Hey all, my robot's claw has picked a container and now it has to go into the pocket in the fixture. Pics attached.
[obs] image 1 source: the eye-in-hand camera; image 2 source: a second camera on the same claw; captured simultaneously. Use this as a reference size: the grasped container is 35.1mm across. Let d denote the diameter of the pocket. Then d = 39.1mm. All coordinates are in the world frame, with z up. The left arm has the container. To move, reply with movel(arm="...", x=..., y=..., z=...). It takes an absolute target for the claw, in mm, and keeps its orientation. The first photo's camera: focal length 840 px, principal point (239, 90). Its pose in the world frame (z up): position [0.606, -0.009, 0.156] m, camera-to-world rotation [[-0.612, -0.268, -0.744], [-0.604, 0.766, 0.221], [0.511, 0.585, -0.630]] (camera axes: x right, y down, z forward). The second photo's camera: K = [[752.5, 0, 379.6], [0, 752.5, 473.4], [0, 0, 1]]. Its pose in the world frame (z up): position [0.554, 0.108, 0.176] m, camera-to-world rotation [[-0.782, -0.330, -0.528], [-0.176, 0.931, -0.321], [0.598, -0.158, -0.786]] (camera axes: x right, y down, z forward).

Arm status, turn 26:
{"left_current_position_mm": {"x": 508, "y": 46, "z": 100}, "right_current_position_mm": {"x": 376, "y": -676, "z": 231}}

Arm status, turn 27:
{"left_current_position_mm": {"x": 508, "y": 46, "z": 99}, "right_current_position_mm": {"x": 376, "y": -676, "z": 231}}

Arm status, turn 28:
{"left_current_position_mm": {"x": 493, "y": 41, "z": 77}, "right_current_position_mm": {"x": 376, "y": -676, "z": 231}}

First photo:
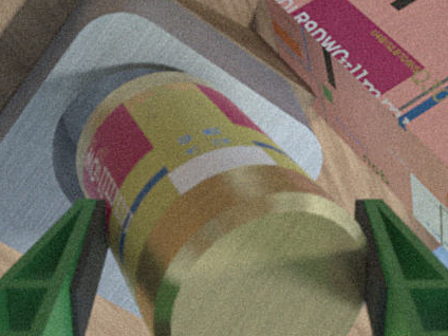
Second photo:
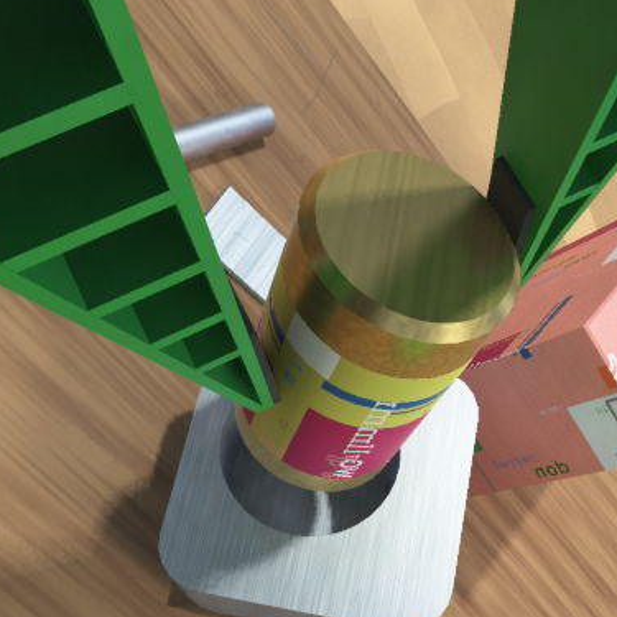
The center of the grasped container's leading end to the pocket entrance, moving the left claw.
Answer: movel(arm="left", x=490, y=46, z=72)
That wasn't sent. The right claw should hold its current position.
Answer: movel(arm="right", x=376, y=-676, z=231)
